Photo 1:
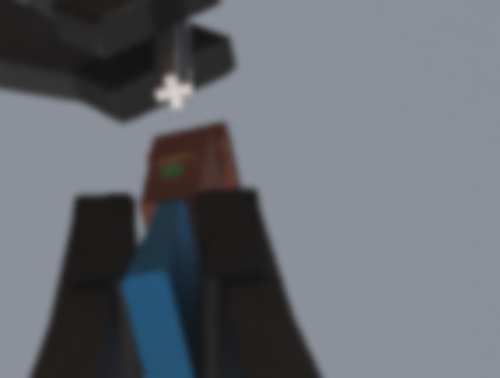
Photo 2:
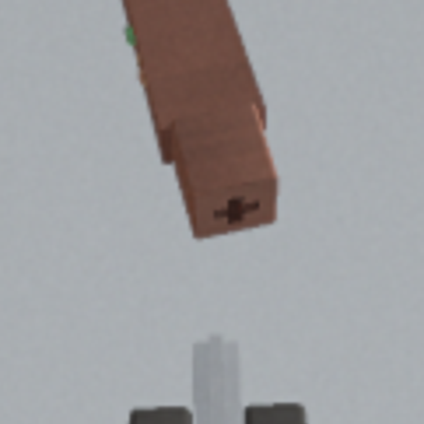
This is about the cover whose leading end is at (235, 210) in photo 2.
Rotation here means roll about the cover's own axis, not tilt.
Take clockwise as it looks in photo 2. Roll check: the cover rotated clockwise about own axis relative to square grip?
yes
